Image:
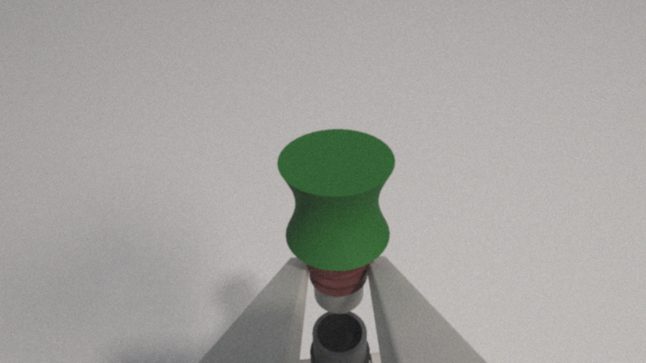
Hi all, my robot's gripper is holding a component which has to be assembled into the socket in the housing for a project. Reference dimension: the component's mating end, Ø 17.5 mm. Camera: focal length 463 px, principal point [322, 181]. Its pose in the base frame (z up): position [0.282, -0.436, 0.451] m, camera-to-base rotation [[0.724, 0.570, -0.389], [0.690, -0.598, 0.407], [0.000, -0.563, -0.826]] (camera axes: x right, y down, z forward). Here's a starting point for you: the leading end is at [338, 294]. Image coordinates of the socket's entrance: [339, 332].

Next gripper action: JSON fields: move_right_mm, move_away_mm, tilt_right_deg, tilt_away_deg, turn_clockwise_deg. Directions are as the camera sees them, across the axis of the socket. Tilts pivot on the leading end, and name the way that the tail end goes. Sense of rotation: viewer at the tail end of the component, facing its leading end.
{"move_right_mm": 0.0, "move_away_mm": 0.0, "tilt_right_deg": 0, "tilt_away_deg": 0, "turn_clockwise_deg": 0}

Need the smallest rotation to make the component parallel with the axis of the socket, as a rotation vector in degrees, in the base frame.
[0, 0, 0]

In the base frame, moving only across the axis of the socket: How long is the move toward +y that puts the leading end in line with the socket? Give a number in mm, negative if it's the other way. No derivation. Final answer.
0.0

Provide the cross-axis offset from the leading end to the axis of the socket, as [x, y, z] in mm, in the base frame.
[0.0, 0.0, 0.0]

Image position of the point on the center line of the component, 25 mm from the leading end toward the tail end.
[337, 244]

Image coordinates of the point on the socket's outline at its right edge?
[362, 331]

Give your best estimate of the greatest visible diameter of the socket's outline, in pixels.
46

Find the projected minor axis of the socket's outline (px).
39

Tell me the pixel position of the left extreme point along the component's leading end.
[315, 294]

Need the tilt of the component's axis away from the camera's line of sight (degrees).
38.8

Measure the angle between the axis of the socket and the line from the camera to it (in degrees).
34.5

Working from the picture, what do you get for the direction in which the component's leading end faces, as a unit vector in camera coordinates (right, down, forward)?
[0.03, 0.79, 0.61]

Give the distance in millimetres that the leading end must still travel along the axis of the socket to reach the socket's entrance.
22.8 mm

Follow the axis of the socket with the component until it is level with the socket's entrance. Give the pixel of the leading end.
[339, 332]
